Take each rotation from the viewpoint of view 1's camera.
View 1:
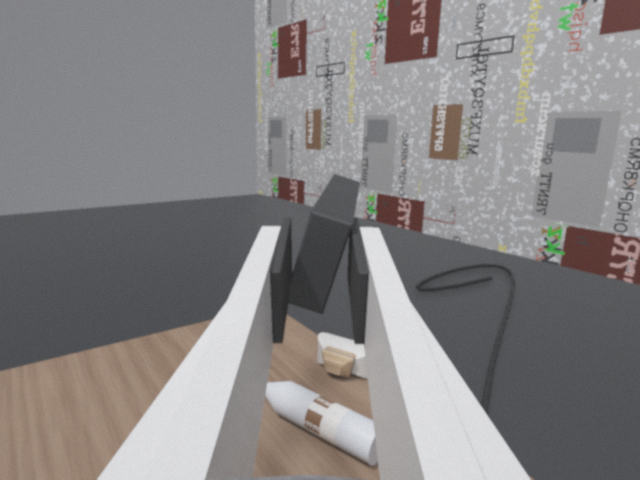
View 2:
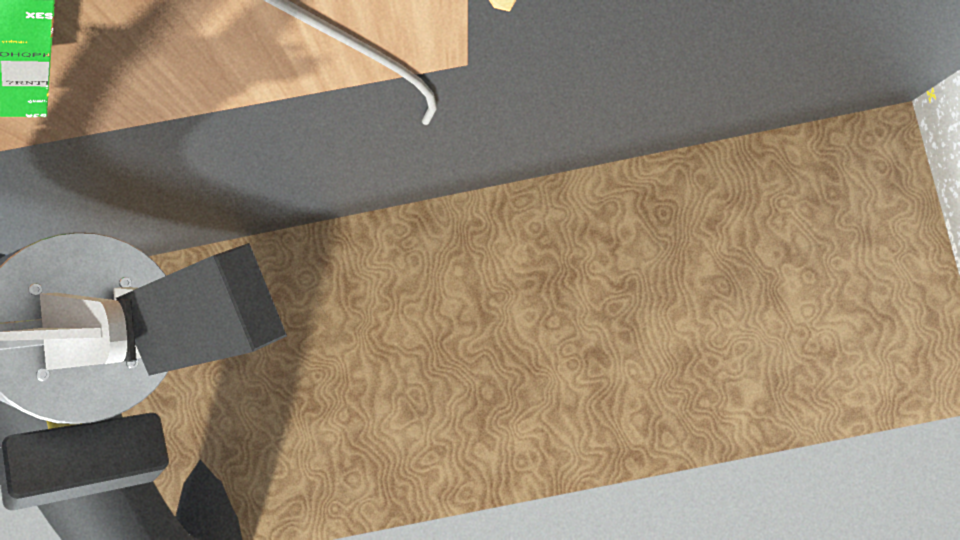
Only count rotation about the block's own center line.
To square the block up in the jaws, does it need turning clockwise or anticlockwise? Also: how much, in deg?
anticlockwise, 16°
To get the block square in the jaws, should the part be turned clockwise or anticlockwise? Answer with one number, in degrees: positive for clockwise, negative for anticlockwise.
-16
